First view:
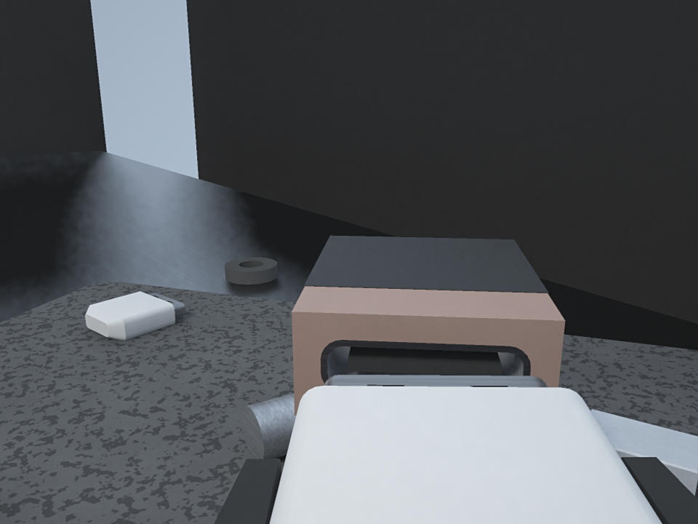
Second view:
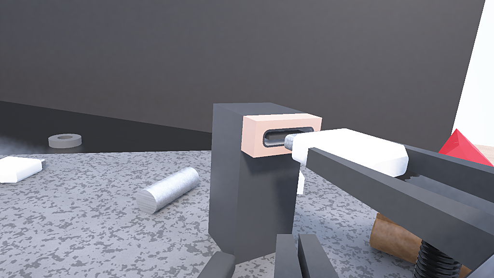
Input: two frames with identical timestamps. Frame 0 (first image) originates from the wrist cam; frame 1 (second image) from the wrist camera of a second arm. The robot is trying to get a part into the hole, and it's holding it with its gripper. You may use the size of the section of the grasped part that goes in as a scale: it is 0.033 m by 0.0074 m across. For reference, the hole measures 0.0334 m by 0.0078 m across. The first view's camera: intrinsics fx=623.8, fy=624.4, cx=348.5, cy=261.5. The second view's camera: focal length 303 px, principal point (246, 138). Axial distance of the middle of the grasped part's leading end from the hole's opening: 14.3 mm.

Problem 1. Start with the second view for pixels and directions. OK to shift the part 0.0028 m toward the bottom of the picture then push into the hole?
No. Tilt the part's rear end 3° nearer to the camera, pivoting on its leading end. Then make that move, and guide it straight in.
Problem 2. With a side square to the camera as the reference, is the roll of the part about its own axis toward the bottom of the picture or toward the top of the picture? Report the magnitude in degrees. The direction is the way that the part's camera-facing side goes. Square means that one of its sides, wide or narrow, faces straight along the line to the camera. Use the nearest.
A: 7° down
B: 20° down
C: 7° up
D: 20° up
B
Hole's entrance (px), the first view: (423, 370)
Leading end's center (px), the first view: (434, 397)
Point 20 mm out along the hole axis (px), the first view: (426, 433)
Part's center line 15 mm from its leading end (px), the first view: (444, 455)
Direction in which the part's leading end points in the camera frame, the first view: [0.05, -0.28, 0.96]
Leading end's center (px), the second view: (308, 138)
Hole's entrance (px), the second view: (289, 136)
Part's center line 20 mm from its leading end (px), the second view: (338, 149)
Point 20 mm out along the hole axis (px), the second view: (313, 146)
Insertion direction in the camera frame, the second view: [-0.50, -0.26, 0.83]
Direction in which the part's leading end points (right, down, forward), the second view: [-0.54, -0.26, 0.80]
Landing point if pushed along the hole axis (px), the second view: (291, 132)
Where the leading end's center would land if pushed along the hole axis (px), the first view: (431, 356)
